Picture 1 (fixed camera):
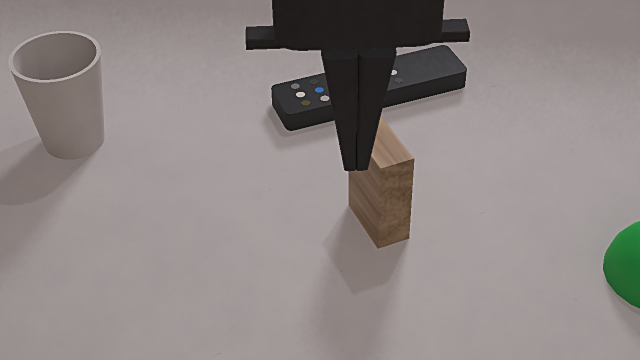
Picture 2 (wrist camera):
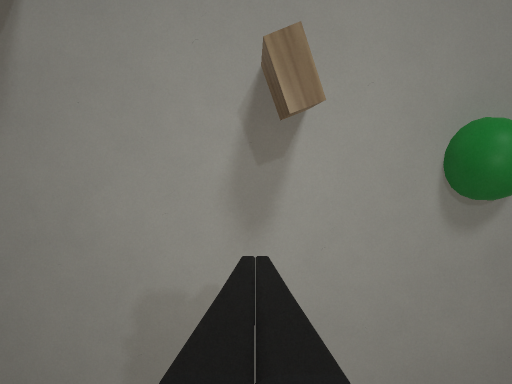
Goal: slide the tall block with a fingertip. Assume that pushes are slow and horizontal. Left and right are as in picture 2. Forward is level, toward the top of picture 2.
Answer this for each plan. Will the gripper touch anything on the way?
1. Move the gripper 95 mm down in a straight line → No
